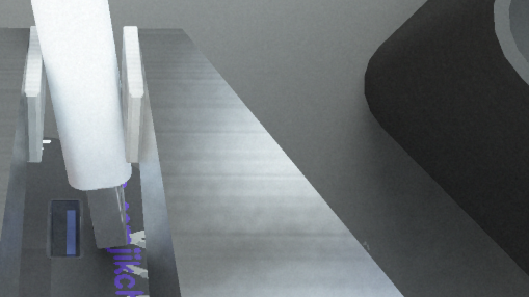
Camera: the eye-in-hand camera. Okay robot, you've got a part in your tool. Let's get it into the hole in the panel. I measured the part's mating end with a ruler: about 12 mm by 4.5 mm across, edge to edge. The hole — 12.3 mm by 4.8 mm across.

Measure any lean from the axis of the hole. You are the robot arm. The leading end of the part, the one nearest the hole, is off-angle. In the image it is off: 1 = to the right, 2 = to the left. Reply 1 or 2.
1
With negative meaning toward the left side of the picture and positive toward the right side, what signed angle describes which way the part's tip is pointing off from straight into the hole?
+9°
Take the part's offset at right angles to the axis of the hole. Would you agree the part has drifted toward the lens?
Yes
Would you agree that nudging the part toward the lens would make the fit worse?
Yes
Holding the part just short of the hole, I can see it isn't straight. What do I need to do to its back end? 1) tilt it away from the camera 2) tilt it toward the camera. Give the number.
2
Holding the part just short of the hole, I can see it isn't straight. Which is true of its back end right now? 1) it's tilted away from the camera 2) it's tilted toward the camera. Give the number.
1
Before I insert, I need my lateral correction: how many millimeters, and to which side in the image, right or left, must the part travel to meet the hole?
7 mm, left
